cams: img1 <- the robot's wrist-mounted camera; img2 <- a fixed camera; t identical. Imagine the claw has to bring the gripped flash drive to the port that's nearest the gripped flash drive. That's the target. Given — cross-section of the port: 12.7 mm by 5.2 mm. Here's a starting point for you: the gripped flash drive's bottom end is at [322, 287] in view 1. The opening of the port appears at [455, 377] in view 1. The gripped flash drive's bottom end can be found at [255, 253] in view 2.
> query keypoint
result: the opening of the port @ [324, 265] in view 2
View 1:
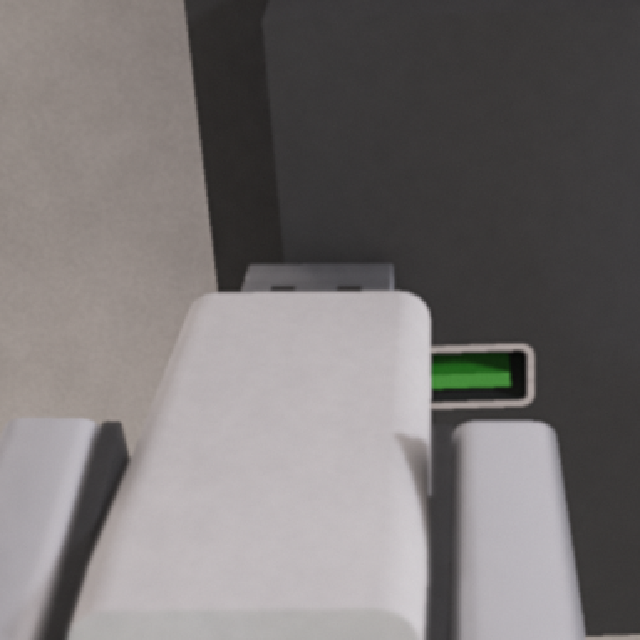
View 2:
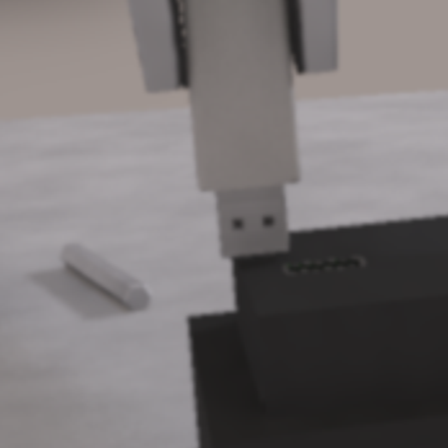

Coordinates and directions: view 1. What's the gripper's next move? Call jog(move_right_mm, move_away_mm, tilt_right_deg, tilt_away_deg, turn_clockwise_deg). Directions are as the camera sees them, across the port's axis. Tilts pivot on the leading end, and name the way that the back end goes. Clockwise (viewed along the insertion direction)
jog(11.7, 8.7, 0, 4, -2)
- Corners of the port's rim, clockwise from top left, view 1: [380, 353], [527, 348], [528, 400], [383, 404]
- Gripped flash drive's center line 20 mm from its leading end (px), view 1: [301, 400]
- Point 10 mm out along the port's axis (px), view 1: [456, 440]
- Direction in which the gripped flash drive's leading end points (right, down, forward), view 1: [-0.01, -0.38, 0.93]
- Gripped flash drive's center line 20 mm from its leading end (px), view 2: [245, 139]
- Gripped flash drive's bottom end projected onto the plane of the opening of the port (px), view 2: [255, 260]
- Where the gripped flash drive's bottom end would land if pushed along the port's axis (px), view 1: [323, 281]
